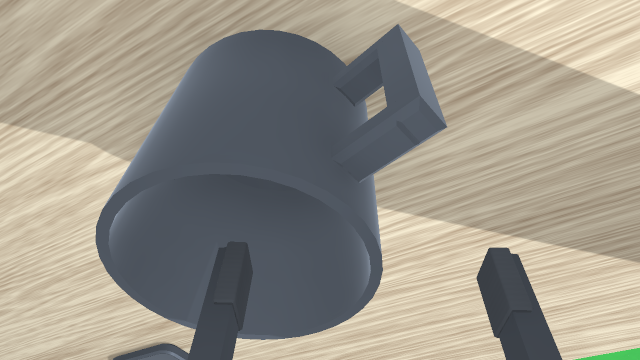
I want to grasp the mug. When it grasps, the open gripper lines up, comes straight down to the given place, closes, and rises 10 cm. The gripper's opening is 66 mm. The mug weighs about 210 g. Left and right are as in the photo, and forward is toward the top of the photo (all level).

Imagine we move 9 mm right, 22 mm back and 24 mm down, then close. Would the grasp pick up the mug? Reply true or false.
true

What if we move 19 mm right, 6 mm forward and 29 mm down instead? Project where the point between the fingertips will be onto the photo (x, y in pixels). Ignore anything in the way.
[418, 178]

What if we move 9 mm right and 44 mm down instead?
[383, 163]
